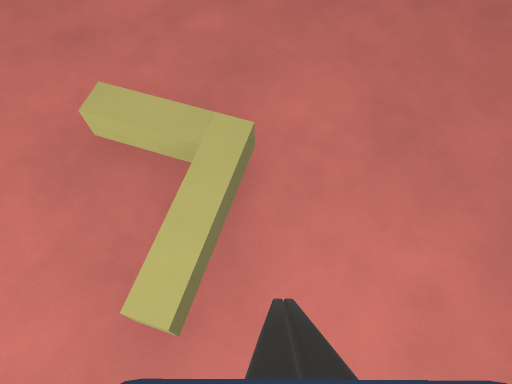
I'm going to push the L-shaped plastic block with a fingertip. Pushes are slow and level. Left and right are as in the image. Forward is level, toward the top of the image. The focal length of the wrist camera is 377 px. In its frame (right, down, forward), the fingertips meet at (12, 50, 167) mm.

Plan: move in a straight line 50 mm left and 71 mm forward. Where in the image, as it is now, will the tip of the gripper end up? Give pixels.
(184, 167)

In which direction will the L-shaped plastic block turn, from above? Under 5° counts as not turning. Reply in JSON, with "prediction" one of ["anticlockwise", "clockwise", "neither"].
{"prediction": "neither"}

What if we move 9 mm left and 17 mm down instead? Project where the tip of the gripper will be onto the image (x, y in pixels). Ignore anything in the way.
(261, 312)

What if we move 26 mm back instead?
(285, 370)

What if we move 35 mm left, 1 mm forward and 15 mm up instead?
(200, 297)

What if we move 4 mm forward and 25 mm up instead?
(286, 282)
